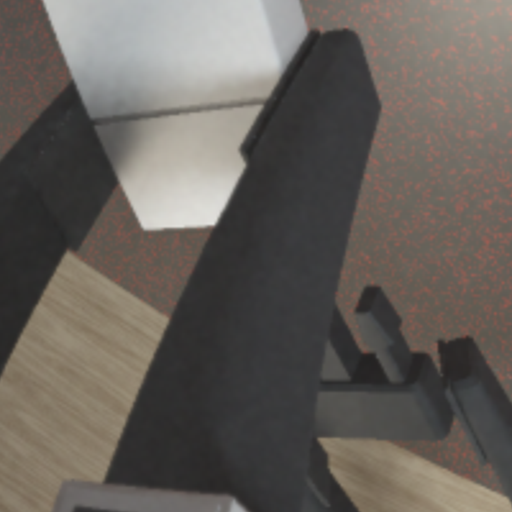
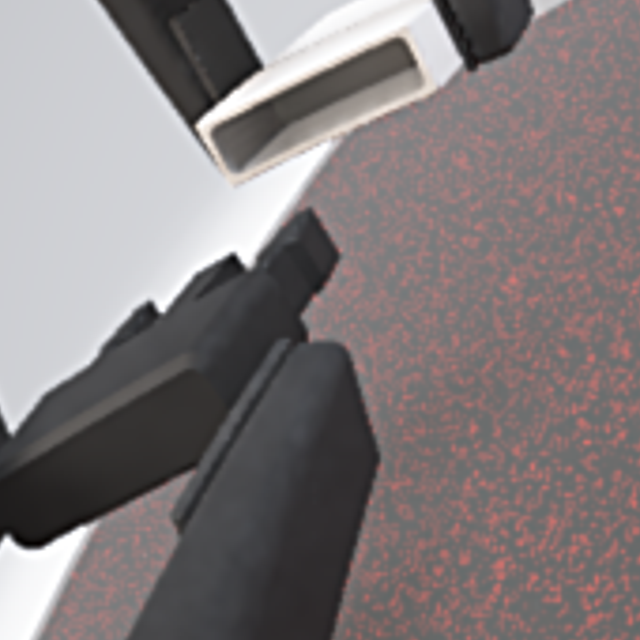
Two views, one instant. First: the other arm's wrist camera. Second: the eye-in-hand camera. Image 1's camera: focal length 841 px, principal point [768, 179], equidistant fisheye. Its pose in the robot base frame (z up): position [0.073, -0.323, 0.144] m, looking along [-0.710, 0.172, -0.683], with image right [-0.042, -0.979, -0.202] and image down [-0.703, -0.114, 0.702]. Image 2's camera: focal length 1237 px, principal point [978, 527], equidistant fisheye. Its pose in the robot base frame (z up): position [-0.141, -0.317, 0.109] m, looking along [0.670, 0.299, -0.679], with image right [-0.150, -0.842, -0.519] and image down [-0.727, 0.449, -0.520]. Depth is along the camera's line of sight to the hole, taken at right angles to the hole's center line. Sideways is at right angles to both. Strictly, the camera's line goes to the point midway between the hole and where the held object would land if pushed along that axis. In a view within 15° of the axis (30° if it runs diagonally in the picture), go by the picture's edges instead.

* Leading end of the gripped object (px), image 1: [306, 300]
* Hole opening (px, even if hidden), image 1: [244, 203]
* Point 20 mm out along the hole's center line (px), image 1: [290, 302]
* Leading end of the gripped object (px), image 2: [233, 283]
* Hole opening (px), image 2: [312, 108]
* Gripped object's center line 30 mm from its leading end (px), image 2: [117, 439]
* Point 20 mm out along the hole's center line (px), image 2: [246, 173]
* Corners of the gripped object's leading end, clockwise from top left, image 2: [133, 308], [311, 205], [343, 257], [165, 354]
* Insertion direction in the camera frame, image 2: [-0.07, -0.64, 0.77]
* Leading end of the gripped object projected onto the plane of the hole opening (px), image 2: [322, 176]
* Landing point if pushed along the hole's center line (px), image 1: [247, 169]
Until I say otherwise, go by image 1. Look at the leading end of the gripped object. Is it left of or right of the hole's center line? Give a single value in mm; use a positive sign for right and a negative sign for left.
+2.7
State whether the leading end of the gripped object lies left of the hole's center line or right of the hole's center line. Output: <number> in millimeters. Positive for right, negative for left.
+2.7
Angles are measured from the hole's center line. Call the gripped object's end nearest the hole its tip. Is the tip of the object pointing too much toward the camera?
No
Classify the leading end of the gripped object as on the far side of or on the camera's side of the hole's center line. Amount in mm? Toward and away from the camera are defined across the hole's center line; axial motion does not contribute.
Far side, 9.2 mm
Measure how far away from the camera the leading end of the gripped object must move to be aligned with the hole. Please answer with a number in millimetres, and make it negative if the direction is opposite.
-9.2
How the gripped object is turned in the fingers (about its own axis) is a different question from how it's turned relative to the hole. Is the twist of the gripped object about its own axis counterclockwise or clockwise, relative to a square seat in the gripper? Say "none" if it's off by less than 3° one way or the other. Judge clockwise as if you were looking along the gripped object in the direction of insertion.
Counterclockwise
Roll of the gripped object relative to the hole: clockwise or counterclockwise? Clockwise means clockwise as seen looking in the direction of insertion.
Counterclockwise
